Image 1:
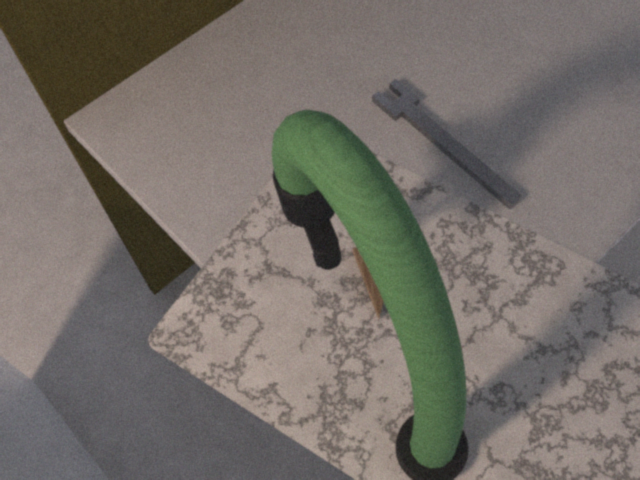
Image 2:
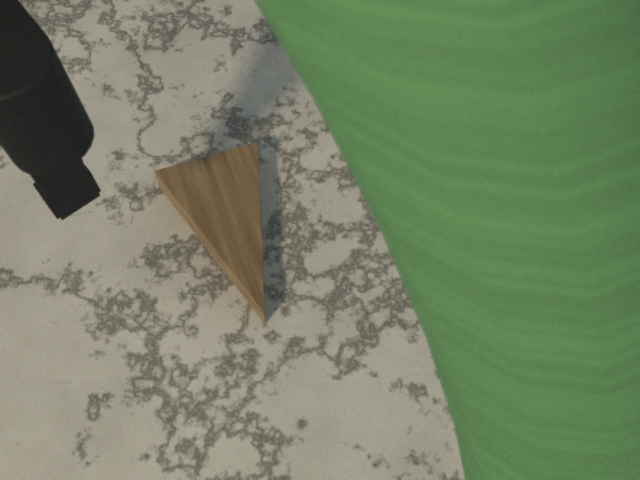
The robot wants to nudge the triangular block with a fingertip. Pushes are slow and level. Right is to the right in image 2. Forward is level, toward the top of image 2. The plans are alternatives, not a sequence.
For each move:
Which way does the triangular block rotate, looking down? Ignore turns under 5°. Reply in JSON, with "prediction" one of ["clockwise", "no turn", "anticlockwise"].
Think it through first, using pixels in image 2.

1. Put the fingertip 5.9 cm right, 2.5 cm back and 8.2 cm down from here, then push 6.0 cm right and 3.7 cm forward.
Center of mass: (225, 211)
Path: (213, 320) to (324, 260)
Looking along the push, its line passes 5.7 cm right of the center of mass.
Pushing on the right turns it counterclockwise.
Answer: {"prediction": "anticlockwise"}

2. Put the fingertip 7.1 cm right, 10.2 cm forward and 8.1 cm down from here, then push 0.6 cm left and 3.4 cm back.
Center of mass: (225, 211)
Path: (245, 129) to (233, 176)
Looking along the push, its line passes 0.1 cm right of the center of mass.
That leaves almost no lever to turn it.
Answer: {"prediction": "no turn"}

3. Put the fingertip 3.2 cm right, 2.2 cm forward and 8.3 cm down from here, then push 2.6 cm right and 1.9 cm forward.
Center of mass: (225, 211)
Path: (170, 246) to (219, 217)
Looking along the push, its line passes 0.1 cm right of the center of mass.
That leaves almost no lever to turn it.
Answer: {"prediction": "no turn"}
